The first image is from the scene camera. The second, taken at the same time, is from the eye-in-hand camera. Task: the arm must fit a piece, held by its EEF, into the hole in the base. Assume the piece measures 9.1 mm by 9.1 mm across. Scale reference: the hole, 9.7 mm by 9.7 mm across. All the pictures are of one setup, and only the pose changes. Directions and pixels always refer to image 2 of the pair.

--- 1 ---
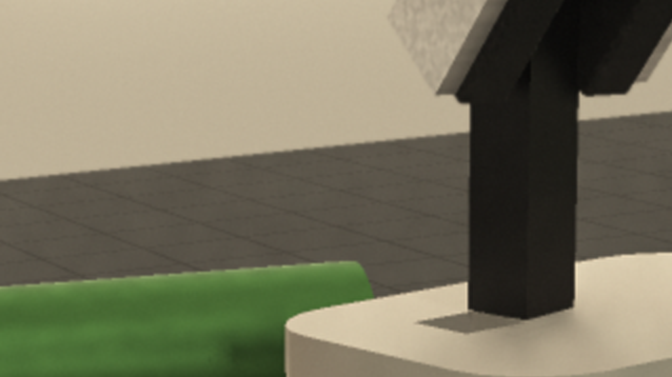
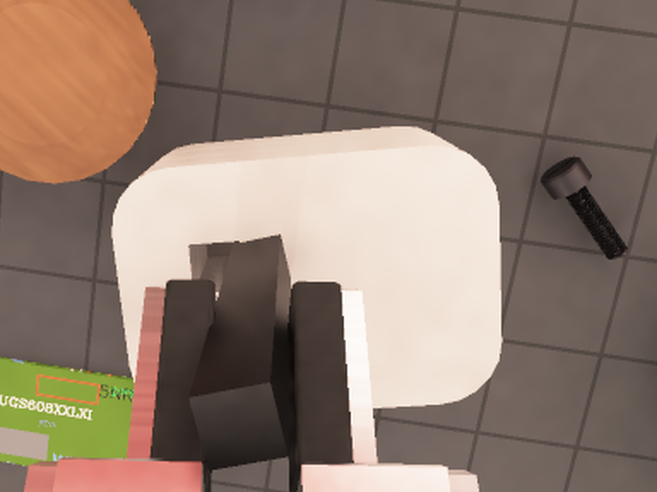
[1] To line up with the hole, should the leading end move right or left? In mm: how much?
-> 8.2 mm left

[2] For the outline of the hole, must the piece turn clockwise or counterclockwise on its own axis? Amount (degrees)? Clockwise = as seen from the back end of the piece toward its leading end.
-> 8.0° clockwise

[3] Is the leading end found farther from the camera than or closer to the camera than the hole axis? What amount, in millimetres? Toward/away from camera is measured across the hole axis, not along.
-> 3.2 mm closer

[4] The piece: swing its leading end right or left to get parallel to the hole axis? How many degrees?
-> 0.2° left
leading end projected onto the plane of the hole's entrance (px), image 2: (262, 261)
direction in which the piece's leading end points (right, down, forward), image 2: [0.07, -0.26, 0.96]

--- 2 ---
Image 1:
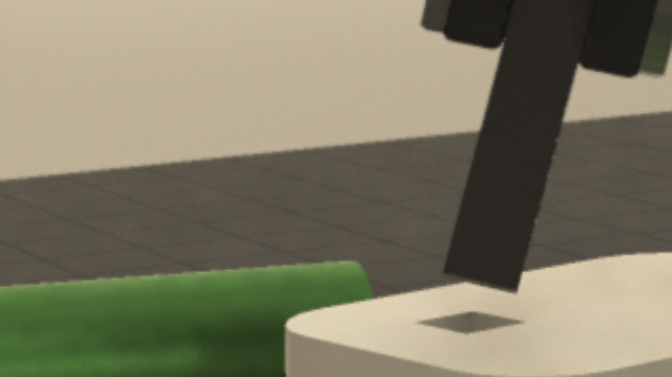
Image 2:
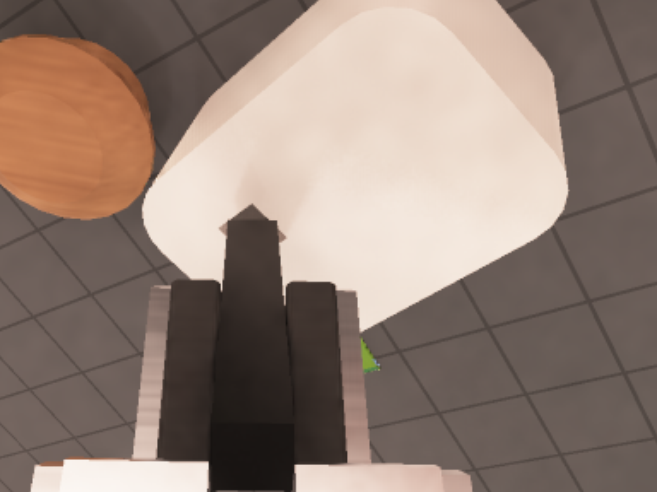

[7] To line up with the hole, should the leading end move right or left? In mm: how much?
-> 0.7 mm left

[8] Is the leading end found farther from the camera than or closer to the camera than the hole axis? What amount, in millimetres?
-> 1.5 mm closer

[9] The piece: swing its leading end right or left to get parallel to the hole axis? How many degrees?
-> 8.1° right
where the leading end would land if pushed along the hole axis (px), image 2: (258, 228)
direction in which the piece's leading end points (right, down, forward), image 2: [0.02, -0.37, 0.93]
